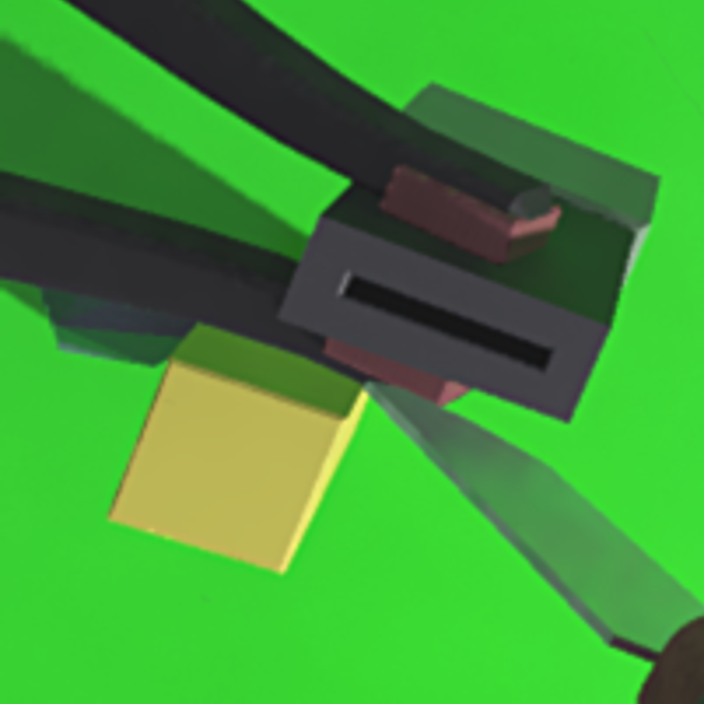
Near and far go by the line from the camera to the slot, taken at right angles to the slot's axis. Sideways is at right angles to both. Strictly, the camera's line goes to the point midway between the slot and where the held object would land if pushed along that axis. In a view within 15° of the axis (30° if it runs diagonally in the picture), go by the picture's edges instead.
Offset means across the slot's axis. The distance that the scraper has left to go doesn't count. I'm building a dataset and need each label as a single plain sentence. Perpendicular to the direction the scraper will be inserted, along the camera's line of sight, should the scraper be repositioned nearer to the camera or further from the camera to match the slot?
It should be repositioned nearer to the camera.

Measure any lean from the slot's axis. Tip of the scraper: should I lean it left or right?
Right.

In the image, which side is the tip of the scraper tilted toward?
Left

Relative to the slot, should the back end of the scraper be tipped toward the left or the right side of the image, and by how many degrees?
Toward the left side, 22 degrees

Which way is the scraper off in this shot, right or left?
It's off to the right.

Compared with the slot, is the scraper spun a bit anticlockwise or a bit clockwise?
clockwise
